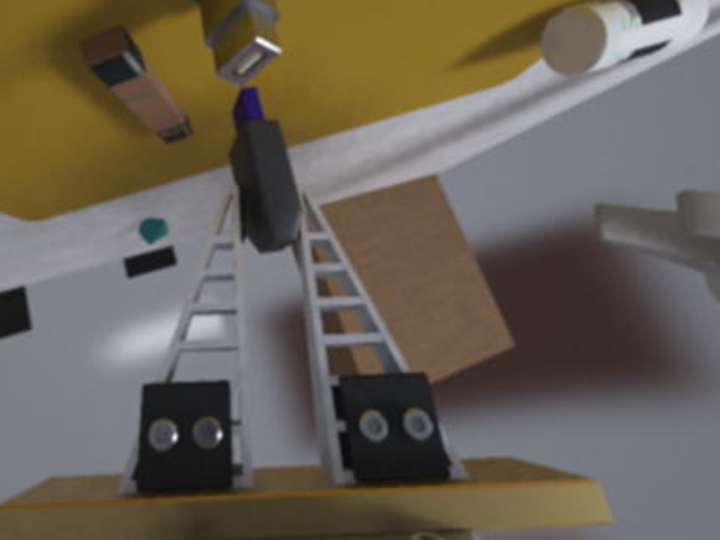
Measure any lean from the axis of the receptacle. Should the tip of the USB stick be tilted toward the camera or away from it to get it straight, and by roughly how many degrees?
Away from the camera, 2°
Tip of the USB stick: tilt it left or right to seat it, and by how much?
Right by 2°
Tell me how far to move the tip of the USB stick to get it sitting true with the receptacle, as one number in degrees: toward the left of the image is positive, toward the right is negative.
-2°
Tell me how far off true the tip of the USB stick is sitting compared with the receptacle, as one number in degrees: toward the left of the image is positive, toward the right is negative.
2°
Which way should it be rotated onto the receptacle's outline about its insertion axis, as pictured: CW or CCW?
CW
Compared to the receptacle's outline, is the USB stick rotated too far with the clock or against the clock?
against
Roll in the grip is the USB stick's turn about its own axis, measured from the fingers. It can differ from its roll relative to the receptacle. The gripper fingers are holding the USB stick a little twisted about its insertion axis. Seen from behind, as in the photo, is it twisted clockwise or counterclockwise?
Clockwise
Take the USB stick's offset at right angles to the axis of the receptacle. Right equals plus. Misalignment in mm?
-3 mm
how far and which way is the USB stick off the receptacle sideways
3 mm left
